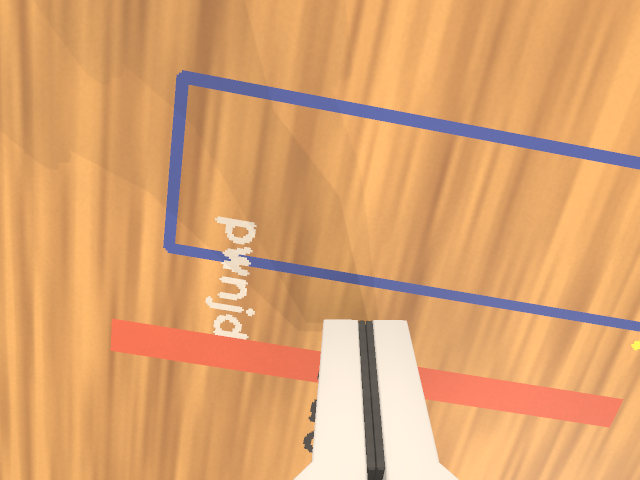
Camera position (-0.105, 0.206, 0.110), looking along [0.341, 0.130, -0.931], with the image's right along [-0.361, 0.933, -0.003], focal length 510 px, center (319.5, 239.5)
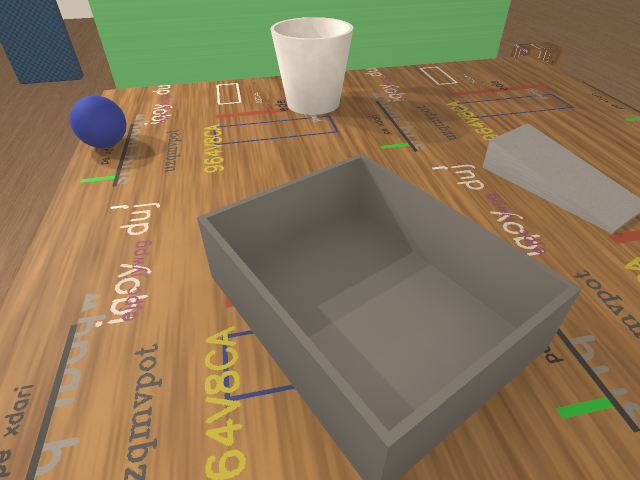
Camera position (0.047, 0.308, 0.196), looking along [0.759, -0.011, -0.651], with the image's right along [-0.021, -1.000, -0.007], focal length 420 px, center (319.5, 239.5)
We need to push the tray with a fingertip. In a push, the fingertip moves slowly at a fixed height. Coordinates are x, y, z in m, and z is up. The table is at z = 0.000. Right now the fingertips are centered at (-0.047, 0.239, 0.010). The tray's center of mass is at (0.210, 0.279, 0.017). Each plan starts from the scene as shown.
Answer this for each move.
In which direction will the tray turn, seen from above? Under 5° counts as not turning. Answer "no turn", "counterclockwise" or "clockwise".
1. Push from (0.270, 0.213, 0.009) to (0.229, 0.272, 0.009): counterclockwise
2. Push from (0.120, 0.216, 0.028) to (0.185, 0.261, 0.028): no turn
